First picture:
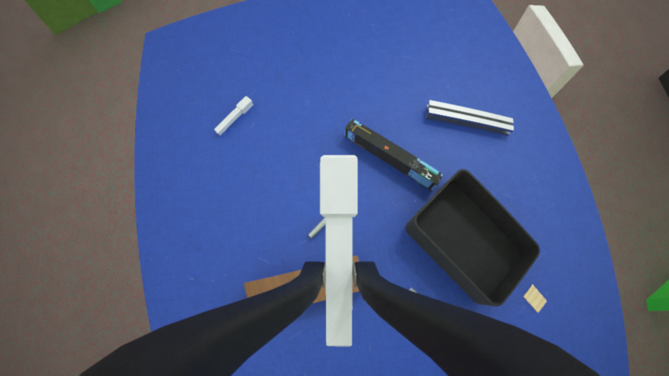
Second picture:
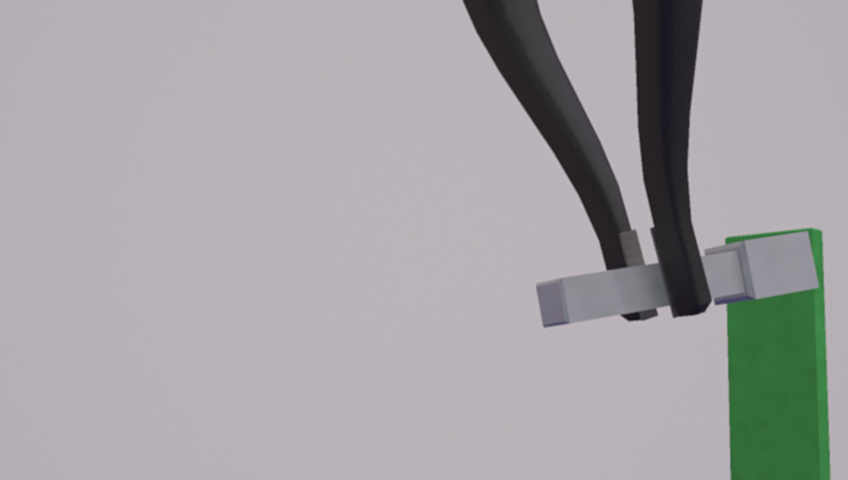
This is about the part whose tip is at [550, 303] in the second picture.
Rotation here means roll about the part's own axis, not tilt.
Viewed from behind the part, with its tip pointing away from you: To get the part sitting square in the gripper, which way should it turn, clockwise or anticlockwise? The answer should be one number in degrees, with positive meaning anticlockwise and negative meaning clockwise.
2
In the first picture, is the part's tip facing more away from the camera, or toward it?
away
